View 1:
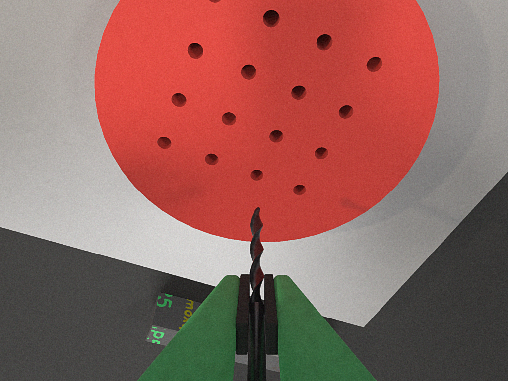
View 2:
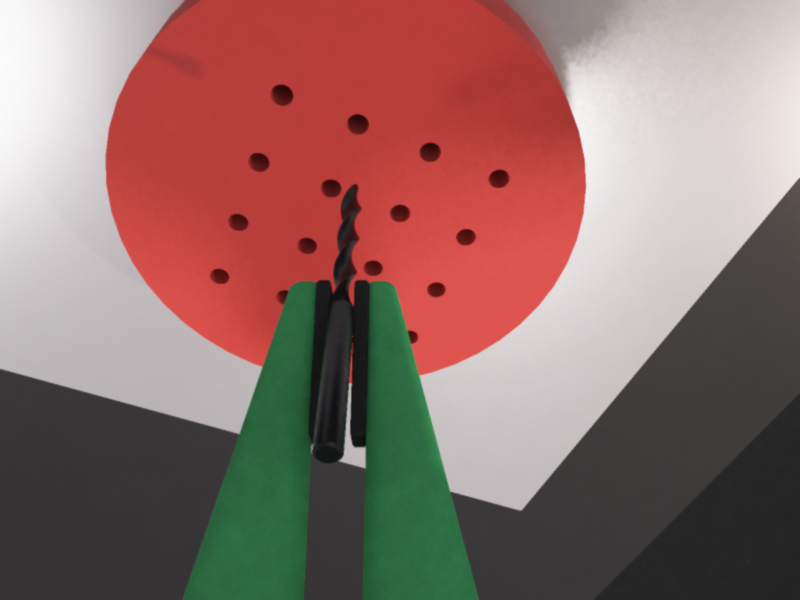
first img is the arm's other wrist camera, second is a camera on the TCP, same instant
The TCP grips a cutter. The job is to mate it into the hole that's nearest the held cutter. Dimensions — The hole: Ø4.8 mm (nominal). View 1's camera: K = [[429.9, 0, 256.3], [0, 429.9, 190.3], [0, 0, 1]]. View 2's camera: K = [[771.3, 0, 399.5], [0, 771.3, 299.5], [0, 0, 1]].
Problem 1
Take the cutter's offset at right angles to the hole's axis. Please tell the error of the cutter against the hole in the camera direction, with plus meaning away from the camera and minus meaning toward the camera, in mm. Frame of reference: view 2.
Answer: +2.8 mm
